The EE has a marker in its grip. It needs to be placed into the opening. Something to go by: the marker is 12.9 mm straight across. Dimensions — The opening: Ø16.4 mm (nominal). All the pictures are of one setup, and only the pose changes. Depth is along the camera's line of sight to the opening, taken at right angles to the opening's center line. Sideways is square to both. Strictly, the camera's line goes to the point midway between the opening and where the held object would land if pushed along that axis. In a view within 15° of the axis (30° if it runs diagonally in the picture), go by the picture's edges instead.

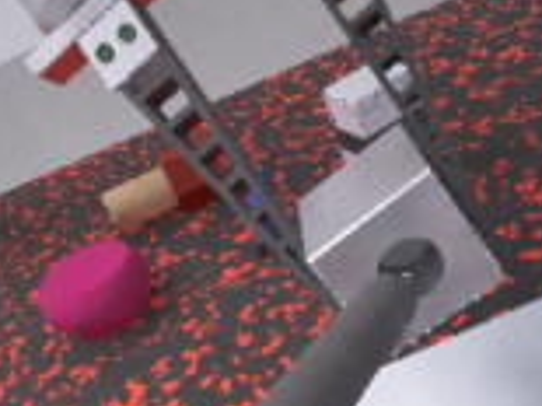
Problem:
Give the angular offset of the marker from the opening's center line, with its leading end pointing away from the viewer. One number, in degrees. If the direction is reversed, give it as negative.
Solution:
15
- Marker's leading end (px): [408, 275]
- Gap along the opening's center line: 6.3 mm

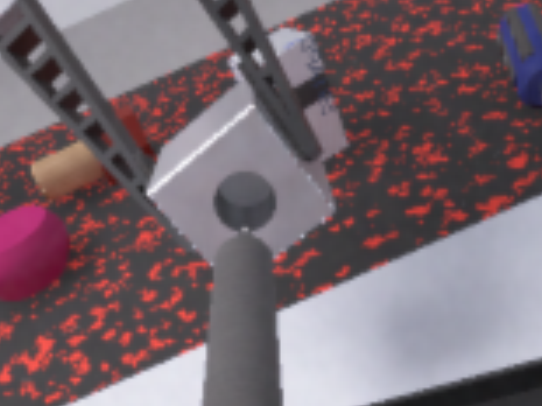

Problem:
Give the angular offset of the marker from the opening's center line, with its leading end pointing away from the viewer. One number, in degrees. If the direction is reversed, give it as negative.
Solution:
0
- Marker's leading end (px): [244, 229]

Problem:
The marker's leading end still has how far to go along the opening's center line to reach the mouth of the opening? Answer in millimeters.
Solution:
Unclear at this size: about 15 to 39 mm. A closer look would help.

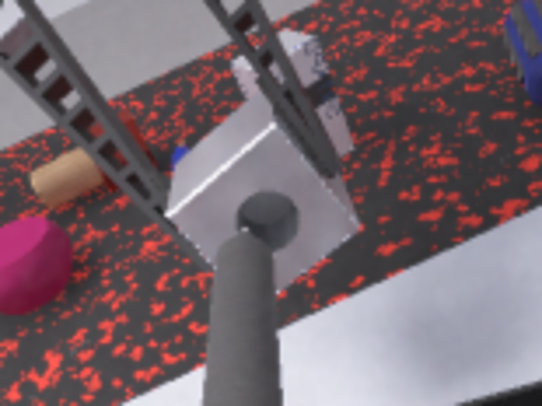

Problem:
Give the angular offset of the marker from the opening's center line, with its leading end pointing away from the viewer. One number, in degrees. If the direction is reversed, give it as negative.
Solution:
1
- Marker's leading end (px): [244, 229]

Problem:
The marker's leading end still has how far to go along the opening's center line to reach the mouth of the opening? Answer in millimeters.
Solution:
Unclear at this size: about 7 to 30 mm. A closer look would help.

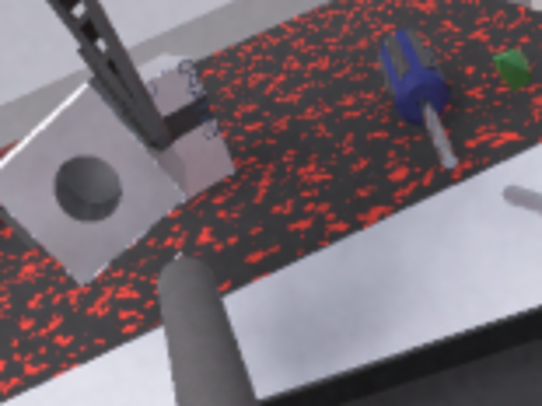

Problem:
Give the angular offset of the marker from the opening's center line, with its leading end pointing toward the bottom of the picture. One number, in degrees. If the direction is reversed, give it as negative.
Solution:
-1
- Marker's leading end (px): [179, 256]

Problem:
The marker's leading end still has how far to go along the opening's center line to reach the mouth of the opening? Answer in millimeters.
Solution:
Unclear from nearly end-on: about 5 to 28 mm. A side view would help.

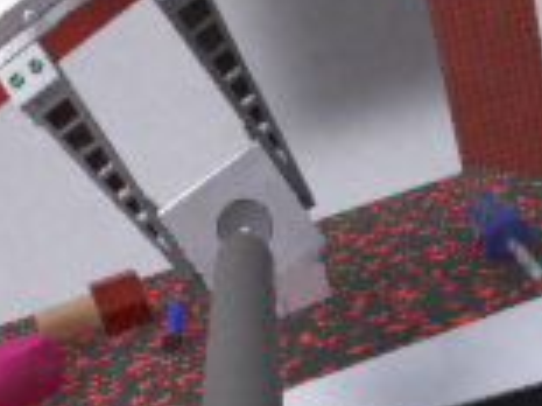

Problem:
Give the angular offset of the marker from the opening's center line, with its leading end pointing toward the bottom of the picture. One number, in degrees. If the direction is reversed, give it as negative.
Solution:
-19
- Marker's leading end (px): [244, 229]

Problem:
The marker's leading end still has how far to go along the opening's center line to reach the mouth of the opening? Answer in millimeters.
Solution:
Unclear from nearly end-on: about 37 to 63 mm. A side view would help.

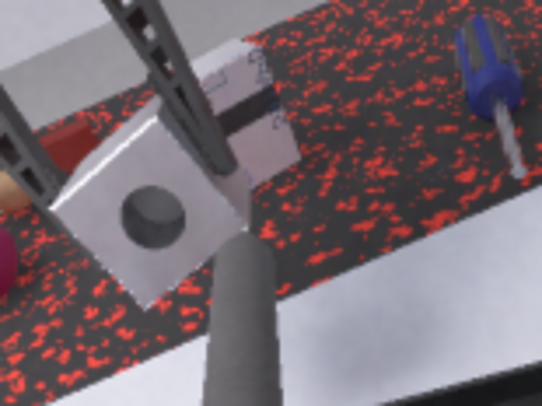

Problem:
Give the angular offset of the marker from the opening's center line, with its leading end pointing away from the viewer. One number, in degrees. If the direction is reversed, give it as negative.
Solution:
-1
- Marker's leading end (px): [244, 229]

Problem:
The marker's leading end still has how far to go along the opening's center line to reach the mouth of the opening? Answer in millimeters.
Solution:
Unclear at this size: about 4 to 27 mm. A closer look would help.

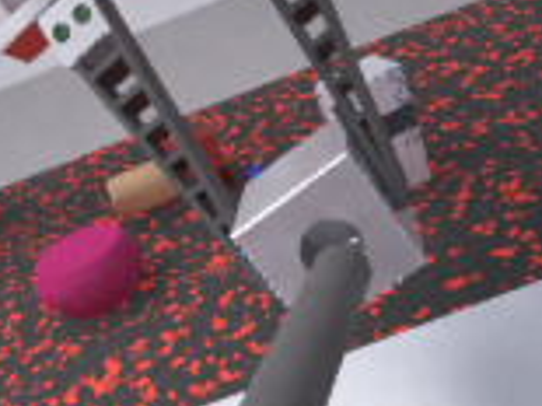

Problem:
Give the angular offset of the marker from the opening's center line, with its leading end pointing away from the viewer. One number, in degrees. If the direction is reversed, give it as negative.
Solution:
2
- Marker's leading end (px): [355, 241]

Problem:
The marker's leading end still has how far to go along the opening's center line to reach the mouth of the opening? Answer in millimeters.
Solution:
Unclear at this size: about 4 to 27 mm. A closer look would help.

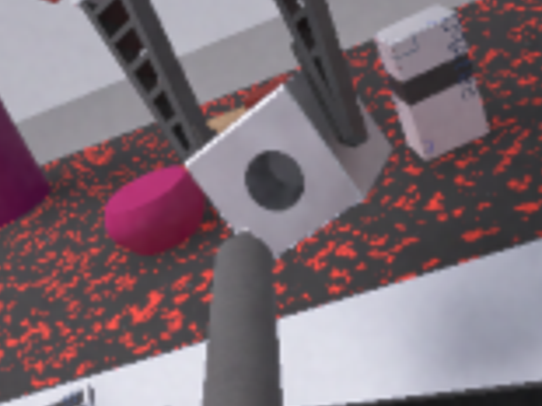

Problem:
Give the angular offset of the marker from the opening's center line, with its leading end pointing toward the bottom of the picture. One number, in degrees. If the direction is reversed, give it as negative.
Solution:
2
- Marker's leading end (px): [244, 229]
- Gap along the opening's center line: 27.7 mm
